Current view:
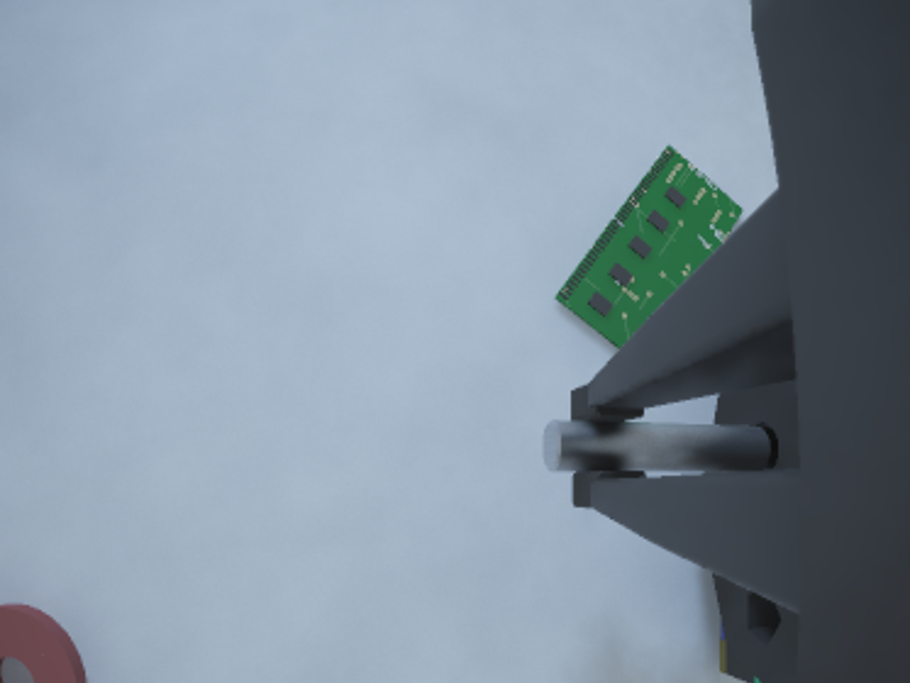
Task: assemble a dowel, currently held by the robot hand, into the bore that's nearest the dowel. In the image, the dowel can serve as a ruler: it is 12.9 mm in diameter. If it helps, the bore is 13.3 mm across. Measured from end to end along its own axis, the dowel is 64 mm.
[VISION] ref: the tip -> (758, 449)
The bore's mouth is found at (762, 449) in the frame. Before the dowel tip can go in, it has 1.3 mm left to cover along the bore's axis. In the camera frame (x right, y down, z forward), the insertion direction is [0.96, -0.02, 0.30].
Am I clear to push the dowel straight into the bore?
Yes. It's lined up and straight, so guide it straight in.
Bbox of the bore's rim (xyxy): [749, 426, 776, 472]
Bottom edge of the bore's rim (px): (762, 472)
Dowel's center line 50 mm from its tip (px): (600, 446)
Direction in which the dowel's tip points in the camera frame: [0.96, -0.02, 0.30]
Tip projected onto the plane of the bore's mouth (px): (762, 449)
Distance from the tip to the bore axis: 0.0 mm
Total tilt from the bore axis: 0.2 degrees
